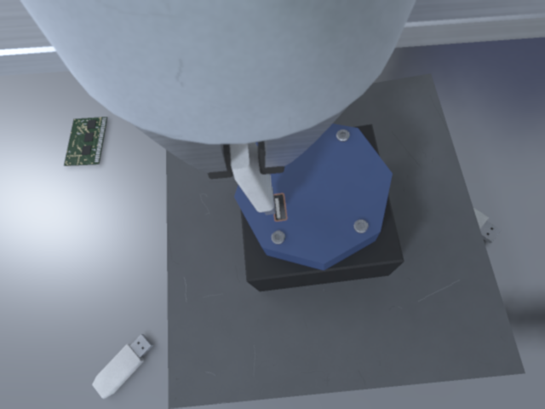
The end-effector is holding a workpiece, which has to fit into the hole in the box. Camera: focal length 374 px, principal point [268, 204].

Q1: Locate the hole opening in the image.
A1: [279, 207]
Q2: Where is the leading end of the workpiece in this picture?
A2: [269, 201]
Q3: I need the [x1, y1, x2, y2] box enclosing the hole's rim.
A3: [272, 194, 286, 220]
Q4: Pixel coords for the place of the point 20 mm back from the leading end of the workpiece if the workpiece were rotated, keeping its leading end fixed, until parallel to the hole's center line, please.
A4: [263, 184]
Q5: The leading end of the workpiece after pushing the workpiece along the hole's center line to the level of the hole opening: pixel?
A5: [271, 208]
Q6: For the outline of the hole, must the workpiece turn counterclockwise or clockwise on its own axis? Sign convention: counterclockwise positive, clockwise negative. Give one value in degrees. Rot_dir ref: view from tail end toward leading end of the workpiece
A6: 0
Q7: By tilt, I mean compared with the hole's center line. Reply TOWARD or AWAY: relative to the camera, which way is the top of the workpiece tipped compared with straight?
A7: AWAY
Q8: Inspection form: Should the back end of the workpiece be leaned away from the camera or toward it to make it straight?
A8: The back end should be leaned 2° toward the camera.
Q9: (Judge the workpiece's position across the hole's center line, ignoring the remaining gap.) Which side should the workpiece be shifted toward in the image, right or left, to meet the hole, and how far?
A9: Right, 3 mm
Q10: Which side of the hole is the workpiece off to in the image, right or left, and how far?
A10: Left, 3 mm
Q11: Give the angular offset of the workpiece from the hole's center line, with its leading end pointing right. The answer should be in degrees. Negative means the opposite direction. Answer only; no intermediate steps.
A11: 4
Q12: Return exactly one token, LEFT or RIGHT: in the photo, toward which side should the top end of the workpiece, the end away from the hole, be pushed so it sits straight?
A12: RIGHT
